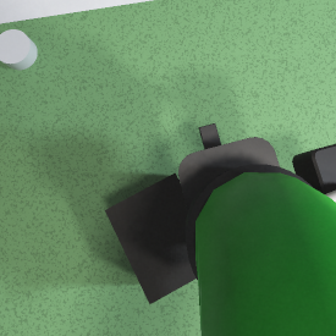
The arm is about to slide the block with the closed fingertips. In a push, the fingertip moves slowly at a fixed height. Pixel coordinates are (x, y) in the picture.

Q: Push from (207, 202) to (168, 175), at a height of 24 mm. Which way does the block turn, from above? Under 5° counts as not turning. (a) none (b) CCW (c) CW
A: b
